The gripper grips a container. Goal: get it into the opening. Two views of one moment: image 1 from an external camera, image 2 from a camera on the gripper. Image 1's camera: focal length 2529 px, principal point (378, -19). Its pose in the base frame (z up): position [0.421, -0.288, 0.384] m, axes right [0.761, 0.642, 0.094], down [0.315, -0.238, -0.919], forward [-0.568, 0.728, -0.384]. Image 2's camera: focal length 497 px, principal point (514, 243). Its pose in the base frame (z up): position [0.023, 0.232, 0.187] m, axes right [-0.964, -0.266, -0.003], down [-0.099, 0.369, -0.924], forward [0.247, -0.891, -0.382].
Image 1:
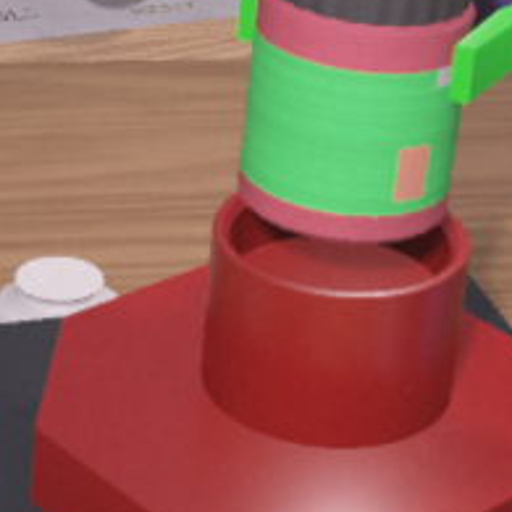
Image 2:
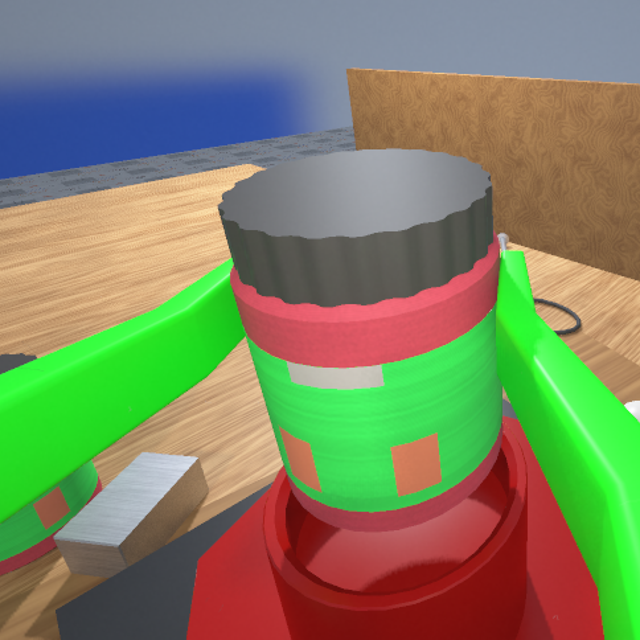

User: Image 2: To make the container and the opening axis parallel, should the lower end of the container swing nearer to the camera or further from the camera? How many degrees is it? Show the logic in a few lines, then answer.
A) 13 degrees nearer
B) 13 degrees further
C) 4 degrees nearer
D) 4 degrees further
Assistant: Lower end at (399, 438)
50 mm back along its center line: (374, 263)
If it were straight, that would be at (378, 256)
The difference has a component of 5.9 px nearer to the camera
At about 1.89 px/mm, that's 5.9 / 1.89 = 3.1 mm
Its upper end leans asin(3.1 / 50) = 4° that way, so its lower end points further from the camera
Final answer: C

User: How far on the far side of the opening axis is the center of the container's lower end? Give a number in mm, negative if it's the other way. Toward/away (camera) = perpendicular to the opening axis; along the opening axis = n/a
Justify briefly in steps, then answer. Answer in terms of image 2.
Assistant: Image 2: lower end at (399, 438), opening at (401, 475)
Image 1: lower end at (341, 201), opening at (341, 232)
Let g be the gap along the axis, d the offset away from image 2's camera, and s the offset to the right in image 2
s ≈ 0.6 mm
In image 2 it looks 8.6 mm out along the axis: 0.69 g + 0.72 d = 8.6
In image 1 it looks 7.6 mm out along the axis: 0.88 g - 0.47 d + 0.05 s = 7.6
Solving: g = 9.9 mm, d = 2.4 mm
Final answer: +2.4
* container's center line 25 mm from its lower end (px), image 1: (353, 107)
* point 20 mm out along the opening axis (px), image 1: (348, 160)
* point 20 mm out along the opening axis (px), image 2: (394, 413)
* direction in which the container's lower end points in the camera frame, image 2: [0.00, 0.90, 0.44]
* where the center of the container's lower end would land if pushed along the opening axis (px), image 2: (403, 467)
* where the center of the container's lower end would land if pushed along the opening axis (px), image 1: (337, 236)
